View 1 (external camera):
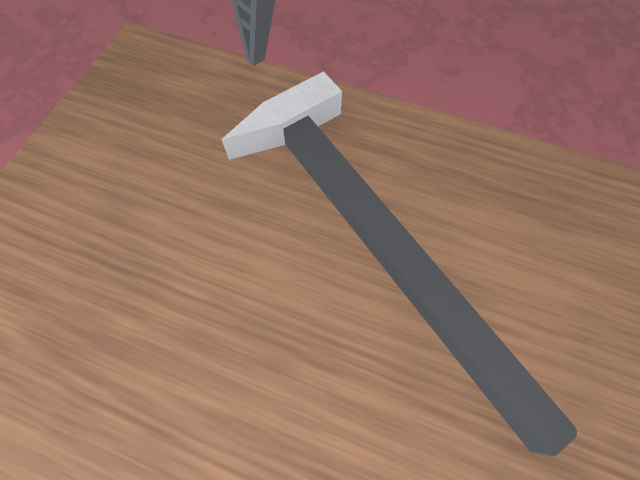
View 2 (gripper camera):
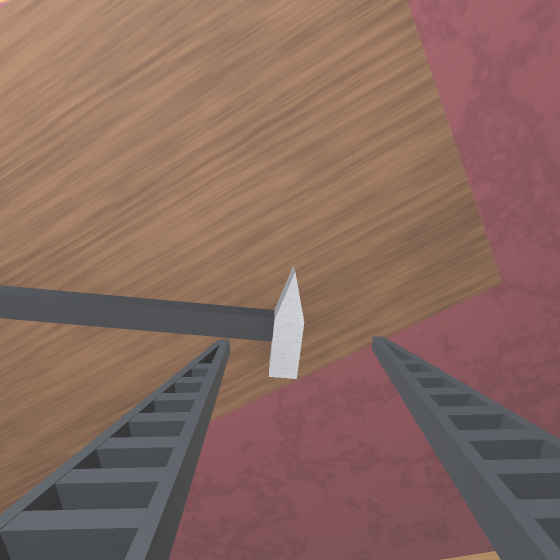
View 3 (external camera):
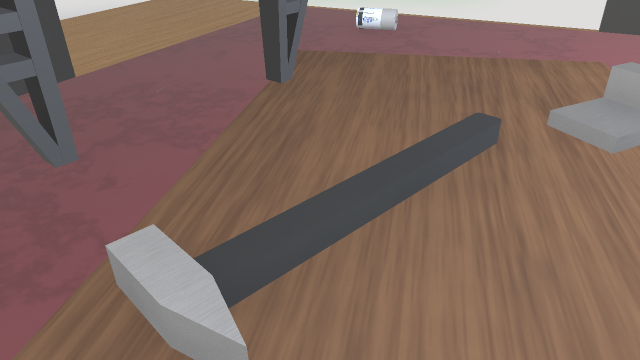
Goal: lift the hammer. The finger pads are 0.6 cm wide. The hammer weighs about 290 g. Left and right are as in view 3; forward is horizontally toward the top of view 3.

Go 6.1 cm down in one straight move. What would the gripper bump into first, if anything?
Nothing
